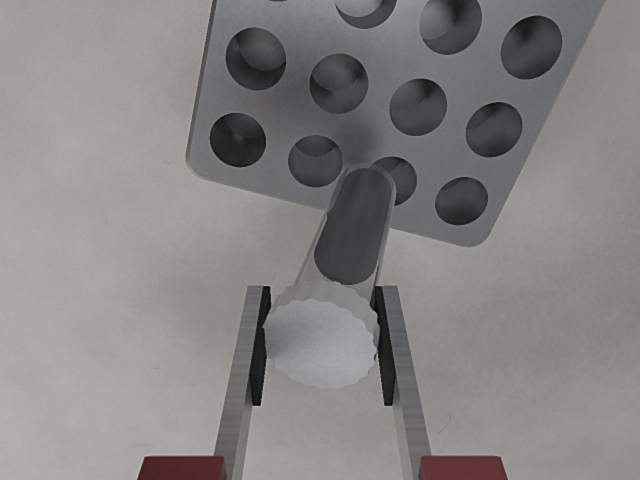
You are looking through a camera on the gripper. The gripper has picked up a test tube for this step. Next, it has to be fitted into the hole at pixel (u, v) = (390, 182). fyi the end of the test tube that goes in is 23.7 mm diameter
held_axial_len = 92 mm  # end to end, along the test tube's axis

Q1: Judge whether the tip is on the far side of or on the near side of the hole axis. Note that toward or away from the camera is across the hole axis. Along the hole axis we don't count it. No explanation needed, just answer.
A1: Near side

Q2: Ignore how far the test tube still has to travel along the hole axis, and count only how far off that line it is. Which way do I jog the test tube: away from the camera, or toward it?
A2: away

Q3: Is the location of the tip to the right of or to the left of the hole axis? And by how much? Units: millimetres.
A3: 10.4 mm left

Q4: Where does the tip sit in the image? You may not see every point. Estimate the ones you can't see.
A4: (366, 190)

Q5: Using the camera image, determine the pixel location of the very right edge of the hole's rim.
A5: (416, 174)

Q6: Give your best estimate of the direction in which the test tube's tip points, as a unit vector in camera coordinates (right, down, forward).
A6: [0.20, -0.51, 0.84]

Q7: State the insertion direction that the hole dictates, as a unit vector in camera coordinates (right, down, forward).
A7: [-0.01, -0.49, 0.87]

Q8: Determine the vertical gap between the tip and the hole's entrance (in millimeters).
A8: 27.5

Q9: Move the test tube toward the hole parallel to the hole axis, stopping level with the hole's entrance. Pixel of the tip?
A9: (361, 165)

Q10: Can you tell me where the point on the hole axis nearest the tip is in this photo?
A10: (398, 208)
